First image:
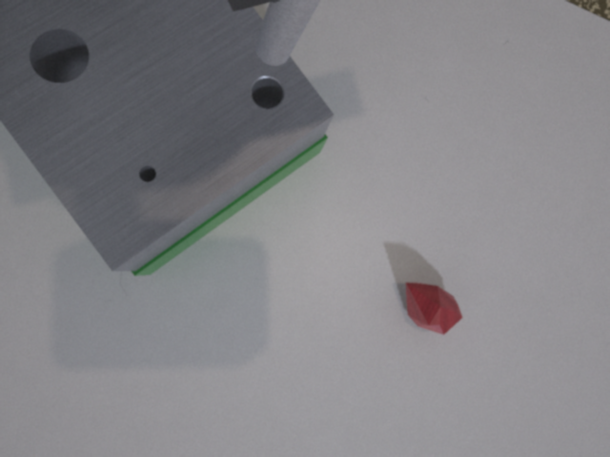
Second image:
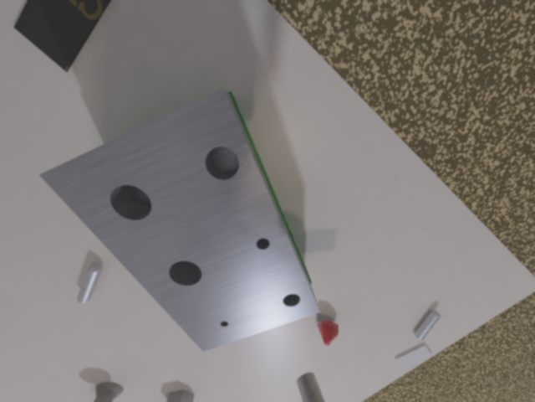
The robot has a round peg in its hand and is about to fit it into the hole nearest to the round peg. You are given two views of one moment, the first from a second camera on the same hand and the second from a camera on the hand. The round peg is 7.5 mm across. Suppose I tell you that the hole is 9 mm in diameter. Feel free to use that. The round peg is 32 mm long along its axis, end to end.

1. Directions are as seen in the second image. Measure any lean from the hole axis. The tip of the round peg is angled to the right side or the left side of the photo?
It is angled to the left side.

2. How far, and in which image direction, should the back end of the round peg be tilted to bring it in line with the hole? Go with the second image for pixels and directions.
10° to the left

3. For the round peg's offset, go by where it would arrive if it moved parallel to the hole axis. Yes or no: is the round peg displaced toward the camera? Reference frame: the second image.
No

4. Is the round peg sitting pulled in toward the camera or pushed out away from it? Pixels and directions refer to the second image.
Pushed out away from the camera, 4 mm.

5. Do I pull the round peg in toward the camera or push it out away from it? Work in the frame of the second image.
Pull it in toward the camera, 4 mm.

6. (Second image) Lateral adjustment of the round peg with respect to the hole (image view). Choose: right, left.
Right

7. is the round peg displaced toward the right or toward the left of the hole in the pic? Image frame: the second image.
toward the left

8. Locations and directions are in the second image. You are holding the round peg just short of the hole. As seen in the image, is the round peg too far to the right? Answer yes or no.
No

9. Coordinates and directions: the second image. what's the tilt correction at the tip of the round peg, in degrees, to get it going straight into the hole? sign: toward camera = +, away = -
-5°
